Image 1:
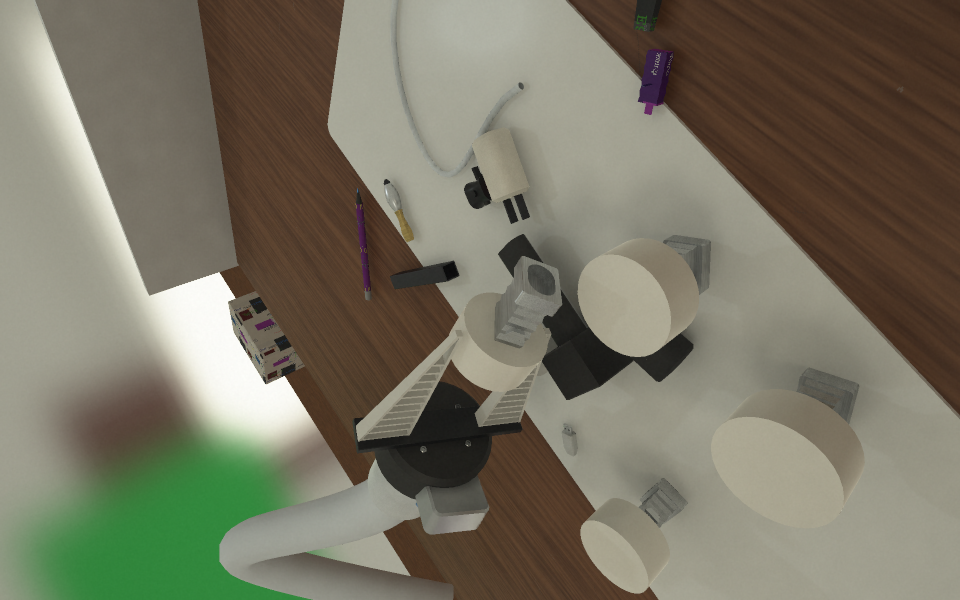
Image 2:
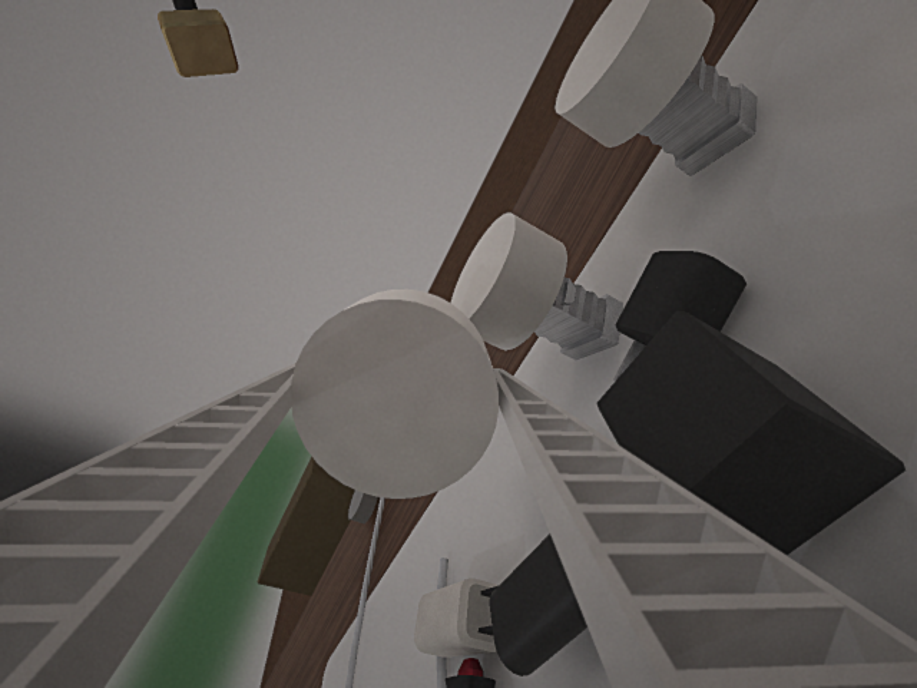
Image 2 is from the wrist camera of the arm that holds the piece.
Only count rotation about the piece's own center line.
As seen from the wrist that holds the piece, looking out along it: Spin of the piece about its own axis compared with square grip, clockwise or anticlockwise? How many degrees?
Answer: anticlockwise, 21°
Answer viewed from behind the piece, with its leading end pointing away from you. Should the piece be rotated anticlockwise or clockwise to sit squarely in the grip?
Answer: clockwise
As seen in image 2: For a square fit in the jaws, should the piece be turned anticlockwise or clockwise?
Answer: clockwise
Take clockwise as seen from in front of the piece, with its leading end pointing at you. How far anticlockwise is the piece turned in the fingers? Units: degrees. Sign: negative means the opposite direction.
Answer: -21
